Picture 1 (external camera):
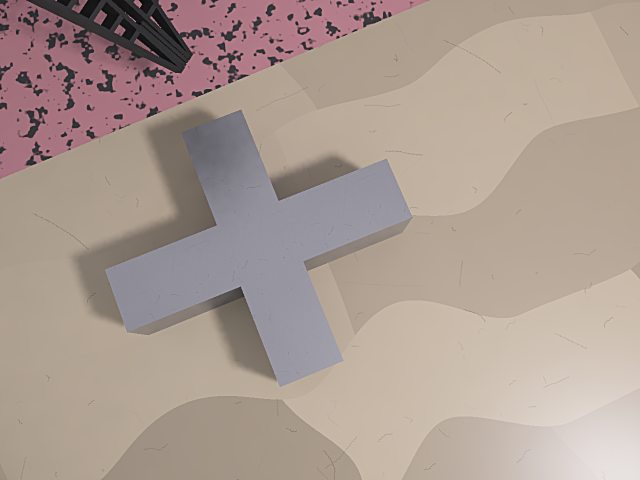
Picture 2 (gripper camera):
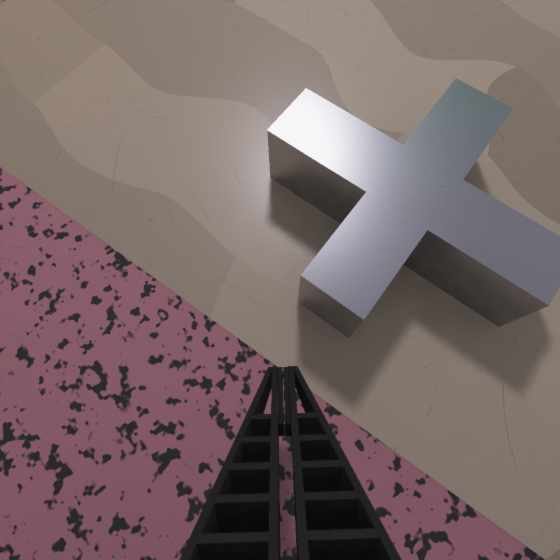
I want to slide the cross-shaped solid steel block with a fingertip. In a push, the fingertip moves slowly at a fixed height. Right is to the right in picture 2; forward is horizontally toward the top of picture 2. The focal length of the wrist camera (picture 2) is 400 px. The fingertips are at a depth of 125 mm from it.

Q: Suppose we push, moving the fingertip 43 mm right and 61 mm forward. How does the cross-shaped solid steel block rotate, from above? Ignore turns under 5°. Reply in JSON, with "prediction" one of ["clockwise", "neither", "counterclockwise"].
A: {"prediction": "neither"}

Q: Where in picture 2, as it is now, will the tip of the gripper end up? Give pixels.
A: [402, 198]
